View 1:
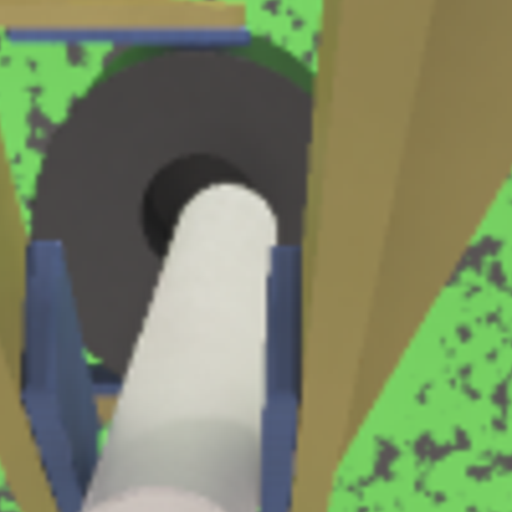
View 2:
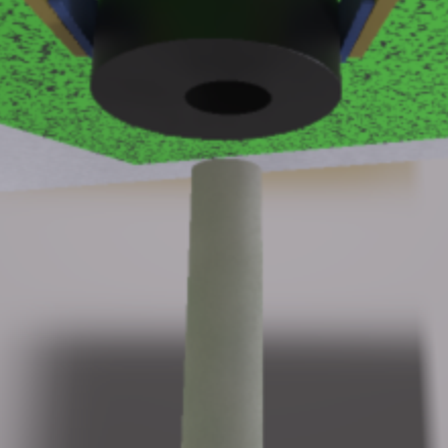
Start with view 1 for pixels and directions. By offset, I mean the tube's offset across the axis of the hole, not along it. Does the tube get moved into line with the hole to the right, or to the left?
left

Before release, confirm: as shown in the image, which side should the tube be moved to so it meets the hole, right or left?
Left
